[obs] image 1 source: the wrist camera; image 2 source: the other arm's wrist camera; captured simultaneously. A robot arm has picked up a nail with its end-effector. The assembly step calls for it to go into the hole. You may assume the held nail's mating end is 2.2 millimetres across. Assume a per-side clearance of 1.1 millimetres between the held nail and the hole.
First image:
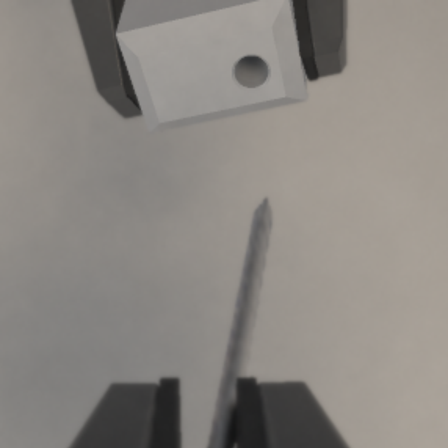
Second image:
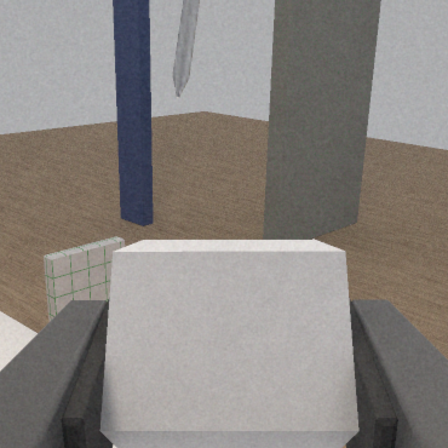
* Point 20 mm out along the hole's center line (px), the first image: (248, 159)
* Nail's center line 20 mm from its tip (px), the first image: (244, 319)

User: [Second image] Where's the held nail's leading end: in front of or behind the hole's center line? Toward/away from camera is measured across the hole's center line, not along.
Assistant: Behind

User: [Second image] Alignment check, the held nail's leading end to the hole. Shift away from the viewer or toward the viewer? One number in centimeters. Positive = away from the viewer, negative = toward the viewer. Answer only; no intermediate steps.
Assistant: -0.30
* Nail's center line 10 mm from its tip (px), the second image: (187, 32)
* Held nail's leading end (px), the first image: (266, 198)

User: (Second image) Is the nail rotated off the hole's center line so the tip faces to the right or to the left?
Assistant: Left

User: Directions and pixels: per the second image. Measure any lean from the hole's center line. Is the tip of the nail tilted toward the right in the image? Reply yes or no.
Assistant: no
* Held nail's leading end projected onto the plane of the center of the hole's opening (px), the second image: (172, 272)
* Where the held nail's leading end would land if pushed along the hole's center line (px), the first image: (267, 92)
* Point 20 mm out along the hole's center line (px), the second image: (187, 106)
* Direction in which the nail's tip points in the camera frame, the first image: [0.14, -0.70, 0.70]
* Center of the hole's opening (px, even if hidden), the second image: (183, 261)

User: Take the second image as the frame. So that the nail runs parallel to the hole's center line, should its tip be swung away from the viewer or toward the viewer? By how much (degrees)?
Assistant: 2.4° toward
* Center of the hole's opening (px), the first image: (251, 73)
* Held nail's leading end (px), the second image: (177, 97)
